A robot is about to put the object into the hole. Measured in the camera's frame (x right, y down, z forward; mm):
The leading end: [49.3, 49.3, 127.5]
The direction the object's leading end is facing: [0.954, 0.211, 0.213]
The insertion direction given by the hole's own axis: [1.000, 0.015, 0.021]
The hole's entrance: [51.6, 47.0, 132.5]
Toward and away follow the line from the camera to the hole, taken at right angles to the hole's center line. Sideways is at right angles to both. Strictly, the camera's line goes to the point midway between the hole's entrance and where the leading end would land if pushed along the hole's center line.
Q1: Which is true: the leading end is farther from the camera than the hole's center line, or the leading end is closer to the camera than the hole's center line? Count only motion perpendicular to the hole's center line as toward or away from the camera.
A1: closer
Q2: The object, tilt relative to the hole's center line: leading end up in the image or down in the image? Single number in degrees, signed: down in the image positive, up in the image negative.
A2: 7
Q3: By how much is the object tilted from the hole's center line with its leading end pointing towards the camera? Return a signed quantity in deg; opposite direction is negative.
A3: -14
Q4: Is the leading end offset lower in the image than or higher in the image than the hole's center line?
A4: lower
